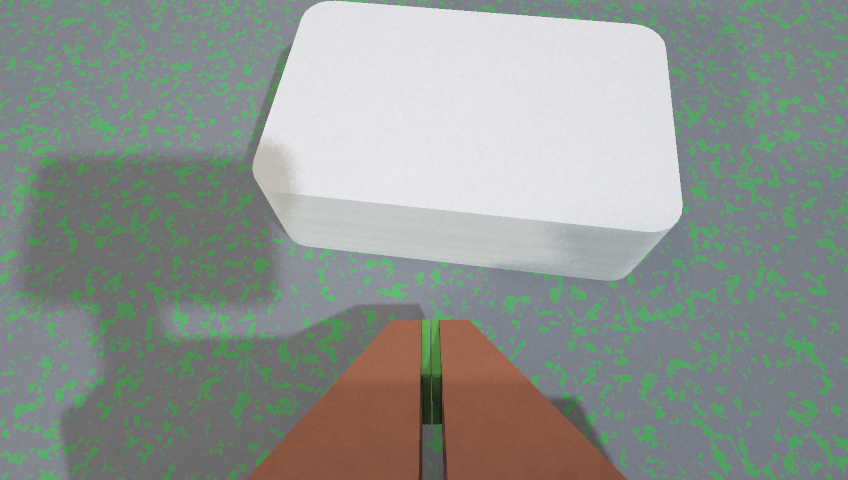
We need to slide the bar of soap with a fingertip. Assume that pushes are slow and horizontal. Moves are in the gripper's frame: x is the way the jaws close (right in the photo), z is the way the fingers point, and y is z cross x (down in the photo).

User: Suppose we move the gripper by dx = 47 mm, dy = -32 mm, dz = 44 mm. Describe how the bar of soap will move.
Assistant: It slides, and turns counterclockwise by about 35° (seen from above).

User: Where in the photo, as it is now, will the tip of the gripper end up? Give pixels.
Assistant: (613, 127)

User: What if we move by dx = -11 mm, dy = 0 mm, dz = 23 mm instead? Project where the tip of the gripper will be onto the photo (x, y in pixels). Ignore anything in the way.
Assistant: (386, 282)

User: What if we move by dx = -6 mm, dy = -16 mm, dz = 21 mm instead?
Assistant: (401, 226)
